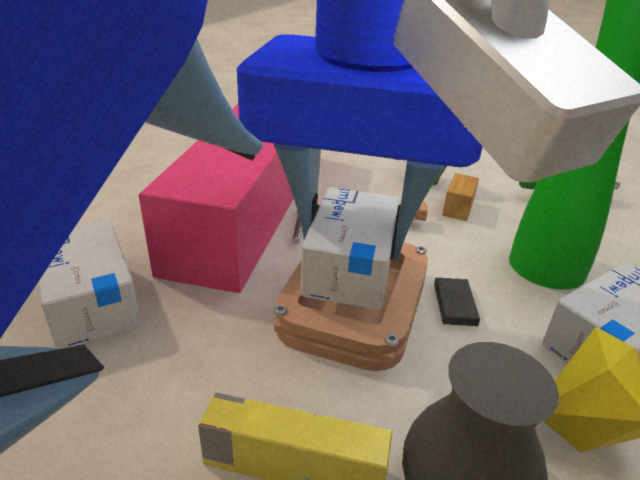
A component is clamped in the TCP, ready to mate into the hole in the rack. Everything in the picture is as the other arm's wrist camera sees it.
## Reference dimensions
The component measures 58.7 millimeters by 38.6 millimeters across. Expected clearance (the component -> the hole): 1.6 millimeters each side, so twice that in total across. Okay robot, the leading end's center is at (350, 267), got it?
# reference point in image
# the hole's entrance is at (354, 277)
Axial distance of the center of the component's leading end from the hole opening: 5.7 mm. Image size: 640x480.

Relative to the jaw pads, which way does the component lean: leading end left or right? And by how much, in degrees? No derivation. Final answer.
0°

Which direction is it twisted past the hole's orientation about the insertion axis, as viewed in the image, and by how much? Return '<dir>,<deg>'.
counterclockwise,7

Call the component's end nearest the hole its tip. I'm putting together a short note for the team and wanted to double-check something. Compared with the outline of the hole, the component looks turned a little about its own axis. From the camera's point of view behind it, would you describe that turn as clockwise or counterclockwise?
Counterclockwise

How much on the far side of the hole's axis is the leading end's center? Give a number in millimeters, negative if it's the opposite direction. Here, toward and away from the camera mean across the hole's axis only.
0

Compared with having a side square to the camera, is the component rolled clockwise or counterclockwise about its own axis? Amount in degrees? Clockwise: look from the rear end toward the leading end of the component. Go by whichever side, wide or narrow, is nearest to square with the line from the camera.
Clockwise, 6°
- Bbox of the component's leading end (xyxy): [301, 232, 392, 310]
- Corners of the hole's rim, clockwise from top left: (334, 237), (406, 254), (380, 326), (295, 304)
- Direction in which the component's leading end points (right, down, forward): [-0.04, 0.83, 0.56]
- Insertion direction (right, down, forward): [-0.04, 0.83, 0.56]
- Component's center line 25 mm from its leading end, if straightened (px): (354, 226)
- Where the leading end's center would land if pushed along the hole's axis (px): (349, 276)
